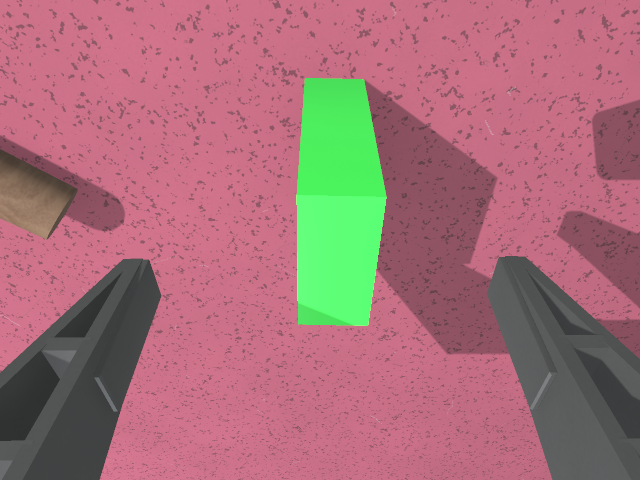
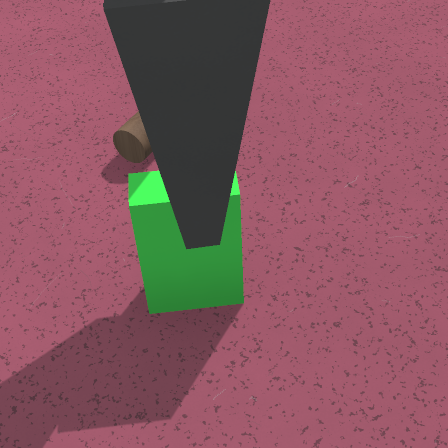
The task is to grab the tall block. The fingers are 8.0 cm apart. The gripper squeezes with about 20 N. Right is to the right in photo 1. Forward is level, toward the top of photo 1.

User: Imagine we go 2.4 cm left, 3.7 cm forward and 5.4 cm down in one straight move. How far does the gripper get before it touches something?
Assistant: All the way
